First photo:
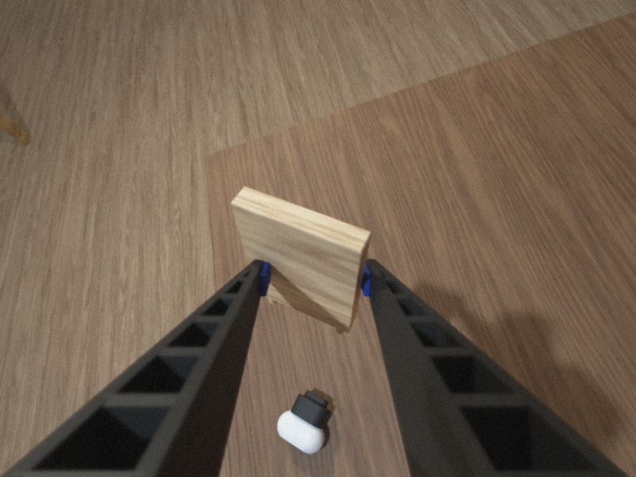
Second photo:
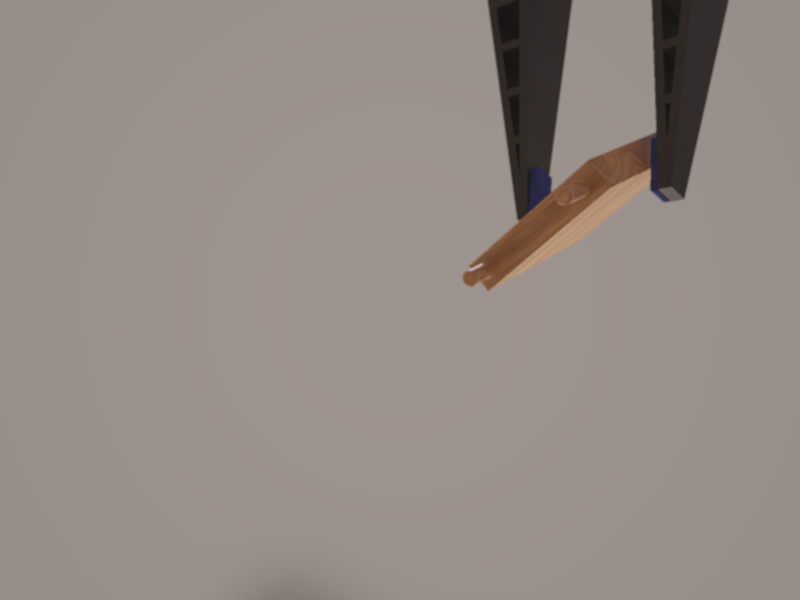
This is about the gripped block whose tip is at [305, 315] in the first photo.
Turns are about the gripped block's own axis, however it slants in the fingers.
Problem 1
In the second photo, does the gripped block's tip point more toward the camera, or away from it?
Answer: toward
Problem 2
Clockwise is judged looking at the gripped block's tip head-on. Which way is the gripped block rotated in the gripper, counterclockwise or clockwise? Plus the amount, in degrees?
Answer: counterclockwise, 26°
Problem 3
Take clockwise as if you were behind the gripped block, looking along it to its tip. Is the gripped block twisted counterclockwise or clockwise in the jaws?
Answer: clockwise
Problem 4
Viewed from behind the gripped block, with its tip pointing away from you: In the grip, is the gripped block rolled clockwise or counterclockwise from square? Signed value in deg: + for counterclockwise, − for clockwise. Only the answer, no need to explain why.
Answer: -26
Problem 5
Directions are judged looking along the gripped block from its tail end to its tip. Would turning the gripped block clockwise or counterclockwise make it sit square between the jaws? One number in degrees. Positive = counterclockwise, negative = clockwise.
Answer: 26
